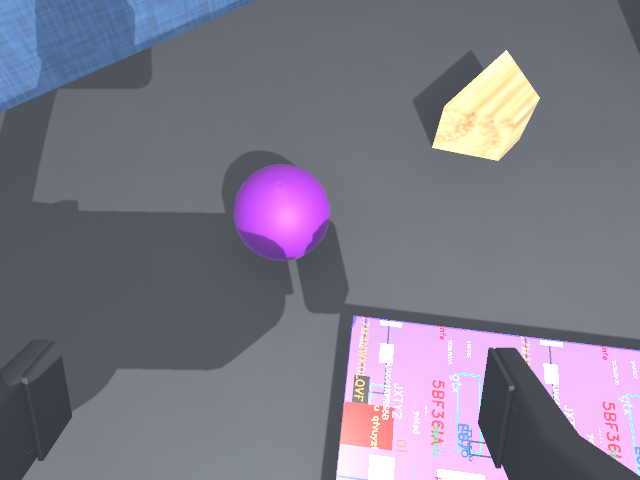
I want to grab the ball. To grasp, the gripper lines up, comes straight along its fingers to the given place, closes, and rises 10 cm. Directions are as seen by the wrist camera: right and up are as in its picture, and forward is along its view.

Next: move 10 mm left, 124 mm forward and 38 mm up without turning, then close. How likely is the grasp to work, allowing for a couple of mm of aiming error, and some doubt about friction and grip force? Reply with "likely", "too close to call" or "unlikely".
unlikely

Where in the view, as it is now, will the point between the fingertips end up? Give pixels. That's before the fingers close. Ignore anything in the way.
(276, 230)
